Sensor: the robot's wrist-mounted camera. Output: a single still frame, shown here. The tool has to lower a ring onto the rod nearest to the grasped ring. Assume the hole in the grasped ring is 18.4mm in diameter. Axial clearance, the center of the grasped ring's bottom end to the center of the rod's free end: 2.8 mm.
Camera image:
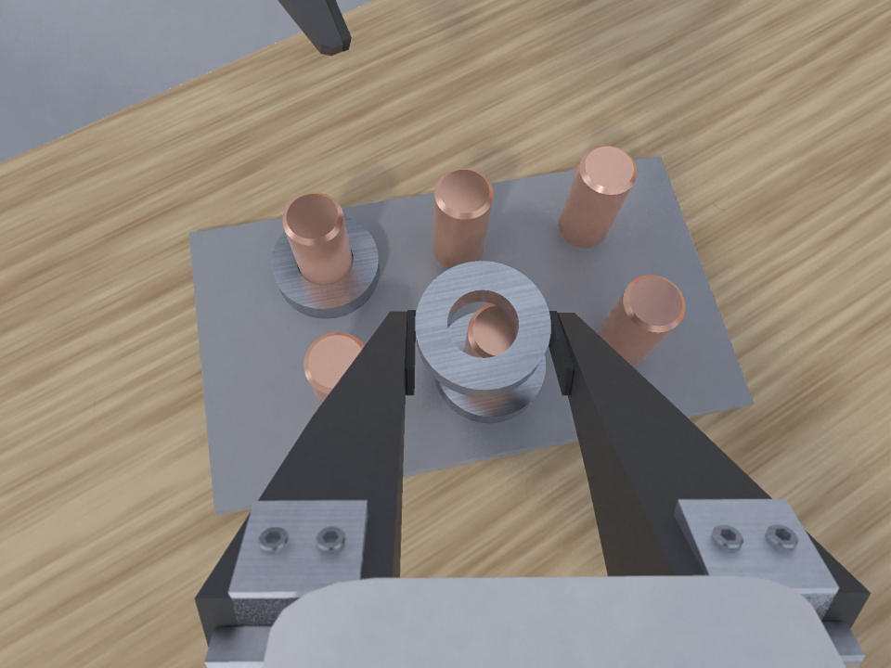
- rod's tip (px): [500, 330]
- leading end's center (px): [481, 333]
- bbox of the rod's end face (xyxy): [473, 305, 526, 356]
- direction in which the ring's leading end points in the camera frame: [-0.01, 0.31, 0.95]
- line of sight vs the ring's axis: 18°
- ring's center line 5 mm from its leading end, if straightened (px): [482, 327]
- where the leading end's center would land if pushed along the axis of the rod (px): [480, 337]

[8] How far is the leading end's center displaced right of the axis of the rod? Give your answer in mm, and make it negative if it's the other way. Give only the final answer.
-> -5

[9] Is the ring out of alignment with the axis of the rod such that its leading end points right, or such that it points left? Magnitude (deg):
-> 1° right

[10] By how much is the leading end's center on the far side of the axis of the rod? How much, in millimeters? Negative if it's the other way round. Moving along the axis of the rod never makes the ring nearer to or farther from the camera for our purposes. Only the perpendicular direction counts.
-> -4

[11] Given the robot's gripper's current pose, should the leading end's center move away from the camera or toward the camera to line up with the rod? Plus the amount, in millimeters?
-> 4 mm away
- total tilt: 3°
